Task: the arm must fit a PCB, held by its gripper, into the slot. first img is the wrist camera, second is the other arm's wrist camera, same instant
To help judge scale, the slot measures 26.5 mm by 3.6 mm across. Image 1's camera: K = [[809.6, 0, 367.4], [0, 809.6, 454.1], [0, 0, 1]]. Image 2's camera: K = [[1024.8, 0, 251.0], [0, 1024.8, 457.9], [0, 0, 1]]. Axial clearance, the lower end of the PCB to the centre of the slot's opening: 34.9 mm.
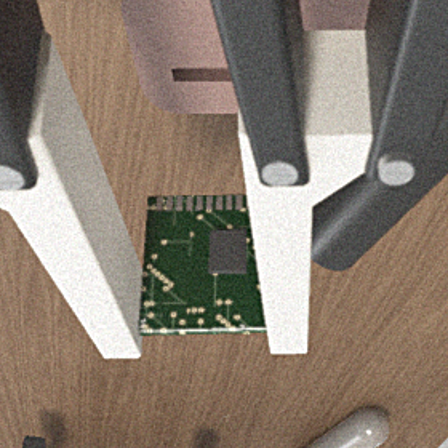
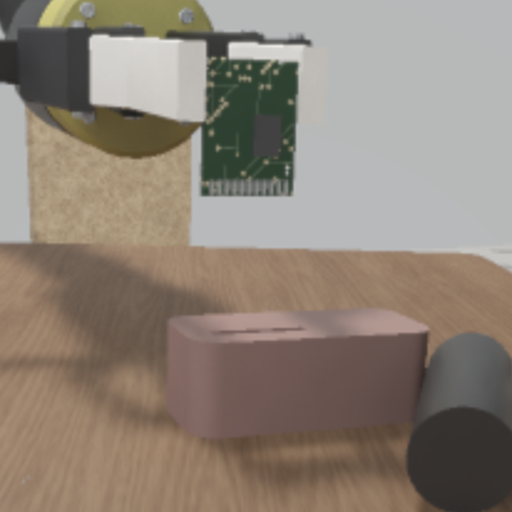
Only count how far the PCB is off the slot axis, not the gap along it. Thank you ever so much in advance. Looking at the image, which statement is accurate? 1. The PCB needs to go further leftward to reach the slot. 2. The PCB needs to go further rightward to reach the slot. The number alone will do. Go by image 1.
2
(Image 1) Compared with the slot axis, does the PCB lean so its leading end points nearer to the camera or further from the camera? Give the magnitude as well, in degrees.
0.0°
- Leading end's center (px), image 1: (209, 197)
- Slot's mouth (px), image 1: (232, 74)
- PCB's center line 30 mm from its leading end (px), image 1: (204, 321)
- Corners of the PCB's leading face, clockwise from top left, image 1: (147, 195), (268, 193), (269, 198), (149, 200)
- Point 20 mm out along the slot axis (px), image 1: (231, 142)
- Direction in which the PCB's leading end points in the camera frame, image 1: [-0.05, -0.91, 0.40]
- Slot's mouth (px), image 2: (258, 330)
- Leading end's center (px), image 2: (247, 196)
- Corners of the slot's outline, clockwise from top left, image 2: (209, 331), (302, 327), (307, 330), (213, 334)
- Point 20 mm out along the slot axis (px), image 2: (261, 255)
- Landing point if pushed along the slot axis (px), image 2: (243, 331)
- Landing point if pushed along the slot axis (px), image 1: (213, 73)
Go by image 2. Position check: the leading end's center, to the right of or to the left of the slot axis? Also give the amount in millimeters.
Left, 4.1 mm
